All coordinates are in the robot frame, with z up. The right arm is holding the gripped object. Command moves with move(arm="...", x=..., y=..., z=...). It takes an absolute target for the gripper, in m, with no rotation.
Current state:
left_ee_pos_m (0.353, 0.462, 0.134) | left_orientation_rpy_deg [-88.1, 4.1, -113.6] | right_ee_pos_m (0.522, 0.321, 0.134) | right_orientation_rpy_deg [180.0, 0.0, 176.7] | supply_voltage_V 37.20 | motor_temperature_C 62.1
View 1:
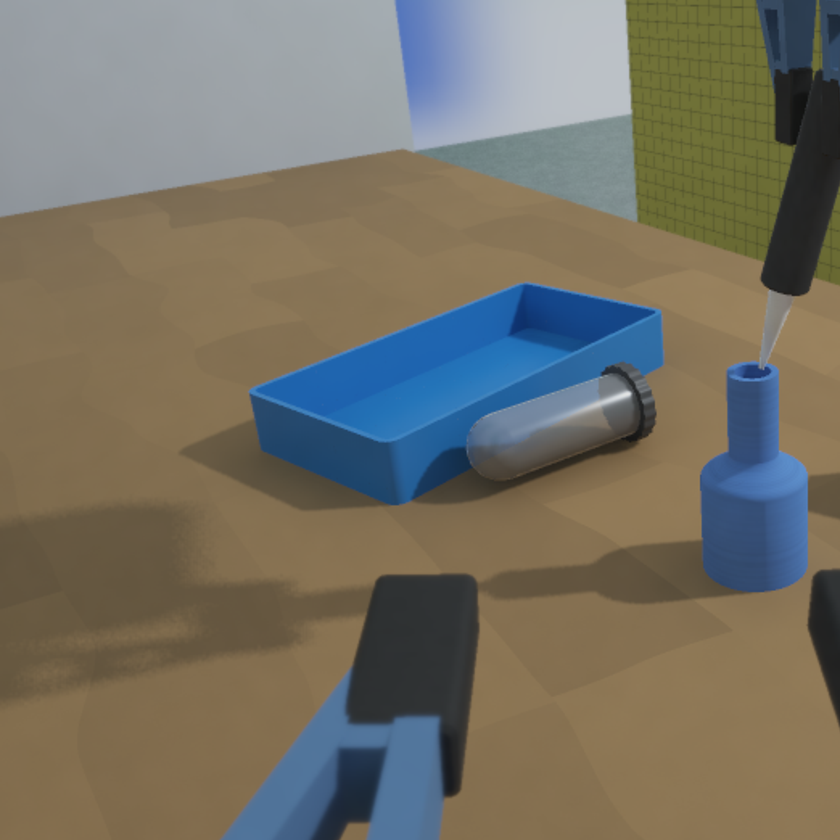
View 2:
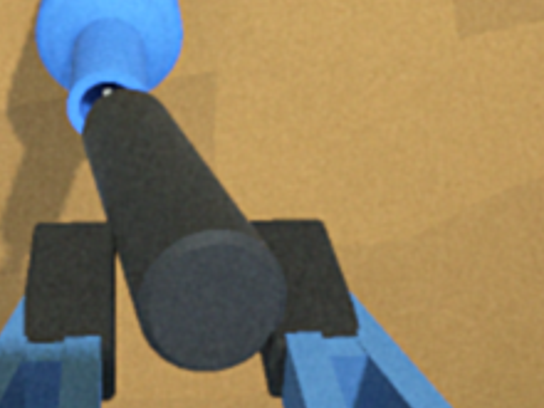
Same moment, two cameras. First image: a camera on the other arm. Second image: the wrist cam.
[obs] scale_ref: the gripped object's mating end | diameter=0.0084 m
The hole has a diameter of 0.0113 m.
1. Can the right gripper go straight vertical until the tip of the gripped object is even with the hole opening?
move(arm="right", x=0.522, y=0.321, z=0.134)
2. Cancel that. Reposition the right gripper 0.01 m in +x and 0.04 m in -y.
move(arm="right", x=0.532, y=0.281, z=0.134)
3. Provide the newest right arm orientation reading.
[180.0, 0.0, 176.7]
